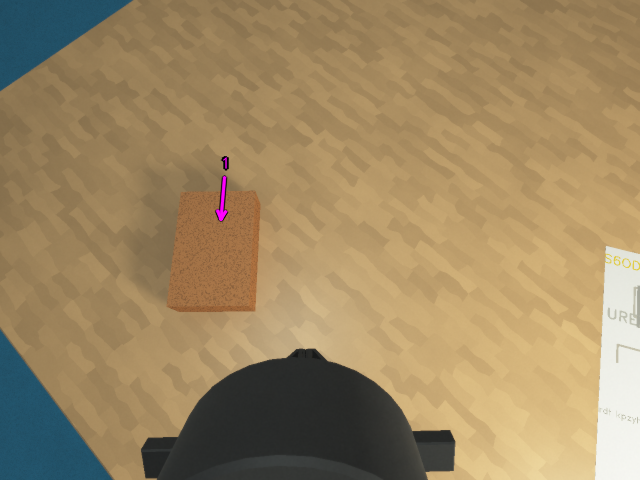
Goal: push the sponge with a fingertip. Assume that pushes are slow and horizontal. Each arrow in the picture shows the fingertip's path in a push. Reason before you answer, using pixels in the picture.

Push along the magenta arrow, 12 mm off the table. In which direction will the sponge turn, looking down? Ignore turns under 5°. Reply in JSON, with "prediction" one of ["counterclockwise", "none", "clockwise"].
Center of mass: [217, 250]
Path: [224, 177] to [221, 219]
The line of the push goes through the center of mass.
That leaves almost no lever to turn it.
Answer: {"prediction": "none"}
